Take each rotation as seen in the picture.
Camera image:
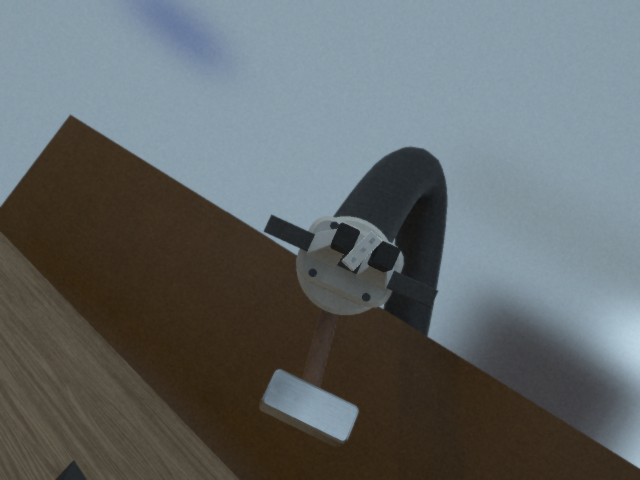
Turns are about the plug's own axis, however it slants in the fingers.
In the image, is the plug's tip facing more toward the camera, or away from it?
Toward

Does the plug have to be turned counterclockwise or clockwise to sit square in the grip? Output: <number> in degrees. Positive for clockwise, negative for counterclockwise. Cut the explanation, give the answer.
-19.6

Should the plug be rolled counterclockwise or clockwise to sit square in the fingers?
Counterclockwise
